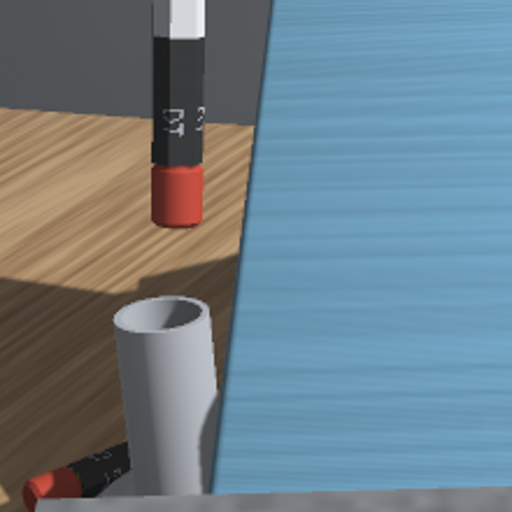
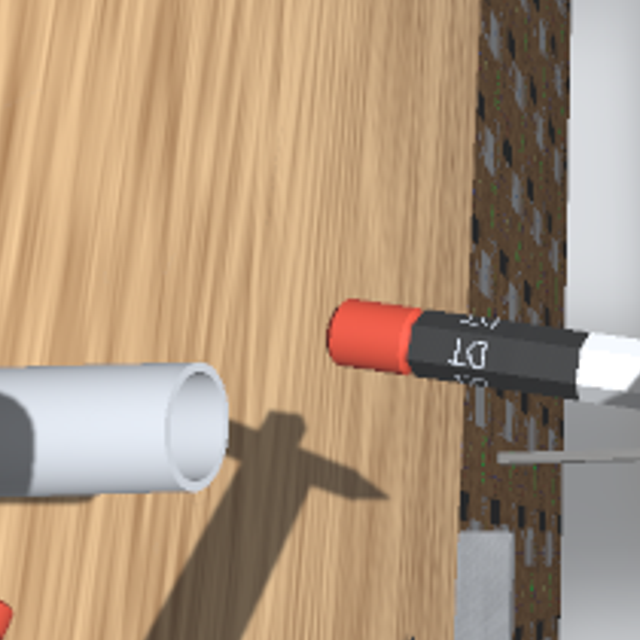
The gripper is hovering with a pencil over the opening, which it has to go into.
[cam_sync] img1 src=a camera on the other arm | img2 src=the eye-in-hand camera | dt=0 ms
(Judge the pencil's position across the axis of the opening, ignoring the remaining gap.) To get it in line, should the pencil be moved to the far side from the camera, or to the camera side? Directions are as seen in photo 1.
To the far side from the camera, 14.5 mm.
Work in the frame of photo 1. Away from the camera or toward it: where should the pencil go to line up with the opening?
Away from it
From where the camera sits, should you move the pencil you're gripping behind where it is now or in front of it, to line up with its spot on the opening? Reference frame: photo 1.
Behind
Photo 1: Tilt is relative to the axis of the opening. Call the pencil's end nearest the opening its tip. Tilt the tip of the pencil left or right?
Right
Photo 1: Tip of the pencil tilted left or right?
Left
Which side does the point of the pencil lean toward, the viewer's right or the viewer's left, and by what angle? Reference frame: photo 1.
The viewer's left, 6°
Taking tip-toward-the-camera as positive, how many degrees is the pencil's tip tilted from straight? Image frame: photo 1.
8 degrees
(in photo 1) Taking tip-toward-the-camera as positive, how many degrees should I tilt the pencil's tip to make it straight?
-8 degrees
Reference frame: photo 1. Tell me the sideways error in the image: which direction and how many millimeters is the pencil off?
Right, 4.3 mm
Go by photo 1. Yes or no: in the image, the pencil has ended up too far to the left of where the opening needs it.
No
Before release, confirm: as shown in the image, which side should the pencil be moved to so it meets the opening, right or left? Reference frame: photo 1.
Left
